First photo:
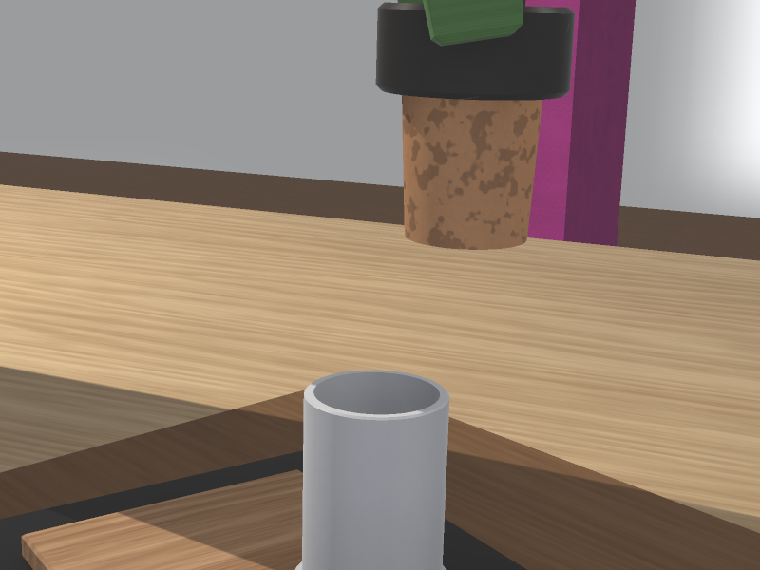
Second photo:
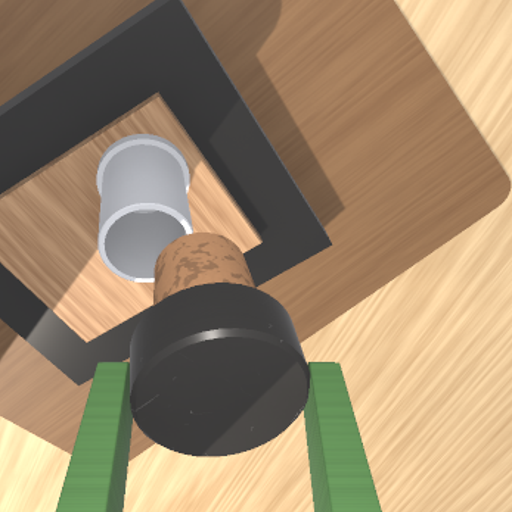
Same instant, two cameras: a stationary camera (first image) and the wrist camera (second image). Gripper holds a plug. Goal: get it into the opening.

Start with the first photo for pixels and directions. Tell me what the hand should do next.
Move the plug 15.5 mm left and 11.2 mm to the far side. Then slide it straight in.
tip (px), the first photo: (465, 236)
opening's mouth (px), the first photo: (376, 392)
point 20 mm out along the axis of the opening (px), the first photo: (379, 293)
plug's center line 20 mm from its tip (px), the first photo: (470, 124)
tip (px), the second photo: (200, 270)
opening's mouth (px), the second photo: (146, 245)
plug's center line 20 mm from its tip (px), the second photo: (209, 327)
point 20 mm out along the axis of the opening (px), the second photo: (148, 286)
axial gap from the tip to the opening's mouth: 33.8 mm
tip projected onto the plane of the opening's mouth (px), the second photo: (188, 200)
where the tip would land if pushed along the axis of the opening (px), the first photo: (457, 415)
